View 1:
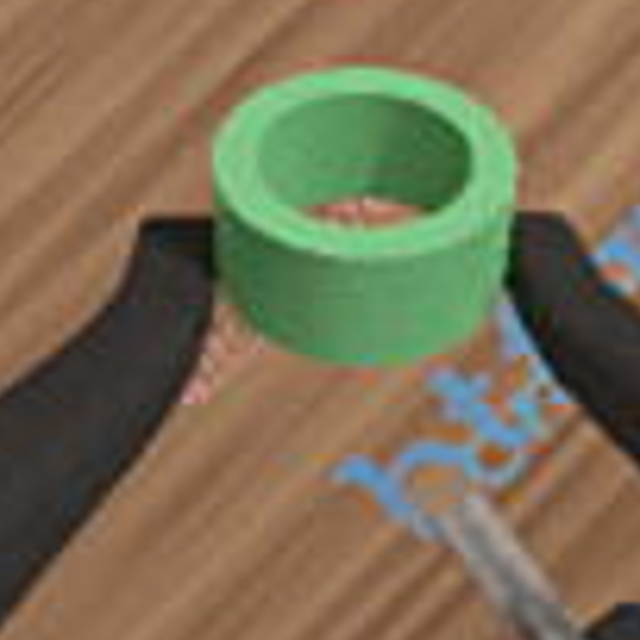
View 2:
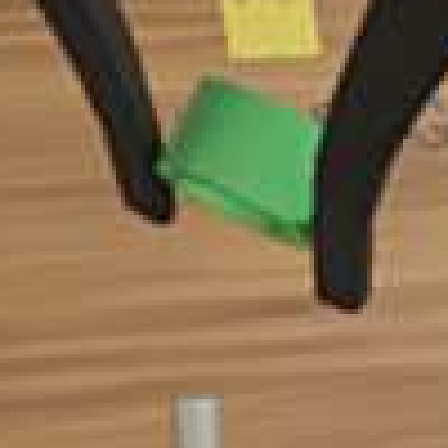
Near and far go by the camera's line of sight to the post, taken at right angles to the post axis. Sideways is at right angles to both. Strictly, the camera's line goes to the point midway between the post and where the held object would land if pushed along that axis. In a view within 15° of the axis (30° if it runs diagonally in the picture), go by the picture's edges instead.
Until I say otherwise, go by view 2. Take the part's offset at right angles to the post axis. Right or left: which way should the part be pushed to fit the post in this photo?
It should be pushed to the left.
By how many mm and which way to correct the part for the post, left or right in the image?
6 mm left
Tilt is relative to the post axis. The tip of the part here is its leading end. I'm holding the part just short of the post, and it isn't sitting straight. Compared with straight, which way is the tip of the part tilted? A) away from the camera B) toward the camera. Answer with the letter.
A
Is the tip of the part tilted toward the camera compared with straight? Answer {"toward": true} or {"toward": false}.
{"toward": false}
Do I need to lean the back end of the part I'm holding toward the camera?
No.
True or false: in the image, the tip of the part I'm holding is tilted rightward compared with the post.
False
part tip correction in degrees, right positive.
27
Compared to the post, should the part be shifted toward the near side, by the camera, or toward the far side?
Toward the near side, 2 mm.
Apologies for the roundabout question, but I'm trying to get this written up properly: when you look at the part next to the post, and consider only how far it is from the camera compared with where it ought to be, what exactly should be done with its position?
Move it closer to the camera
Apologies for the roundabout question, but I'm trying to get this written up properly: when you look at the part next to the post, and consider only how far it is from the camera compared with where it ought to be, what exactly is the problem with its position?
It's too far from the camera
